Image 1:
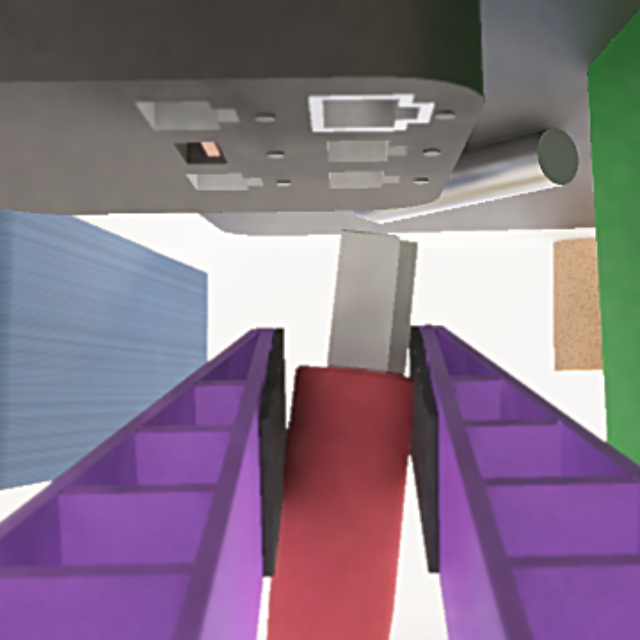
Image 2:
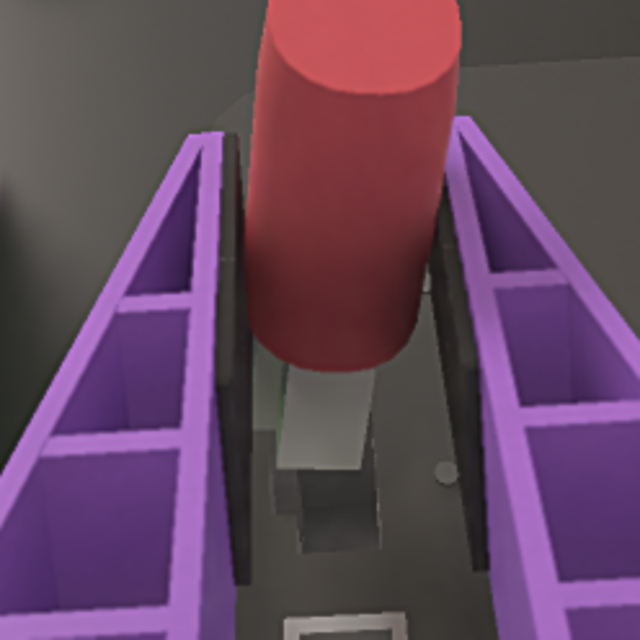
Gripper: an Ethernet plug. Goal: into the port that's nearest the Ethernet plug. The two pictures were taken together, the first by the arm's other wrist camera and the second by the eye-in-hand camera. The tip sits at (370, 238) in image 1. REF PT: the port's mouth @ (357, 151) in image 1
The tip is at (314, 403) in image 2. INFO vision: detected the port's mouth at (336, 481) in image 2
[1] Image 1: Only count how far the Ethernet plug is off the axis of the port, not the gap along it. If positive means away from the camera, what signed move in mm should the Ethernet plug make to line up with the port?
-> -1 mm
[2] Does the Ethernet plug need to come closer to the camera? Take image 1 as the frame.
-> Yes.
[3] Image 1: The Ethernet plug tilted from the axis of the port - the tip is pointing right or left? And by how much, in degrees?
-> right, 7°
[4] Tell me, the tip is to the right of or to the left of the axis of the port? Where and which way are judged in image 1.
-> right
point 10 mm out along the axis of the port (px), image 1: (359, 237)
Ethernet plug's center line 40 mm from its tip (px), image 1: (331, 602)
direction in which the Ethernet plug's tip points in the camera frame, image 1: [0.11, -0.98, 0.18]
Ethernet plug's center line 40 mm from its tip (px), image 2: (356, 75)
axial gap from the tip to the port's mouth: 10 mm
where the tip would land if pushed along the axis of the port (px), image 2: (321, 468)
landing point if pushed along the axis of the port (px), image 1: (368, 153)
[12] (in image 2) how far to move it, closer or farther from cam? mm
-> closer, 1 mm
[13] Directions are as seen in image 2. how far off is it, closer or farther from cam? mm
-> farther, 1 mm
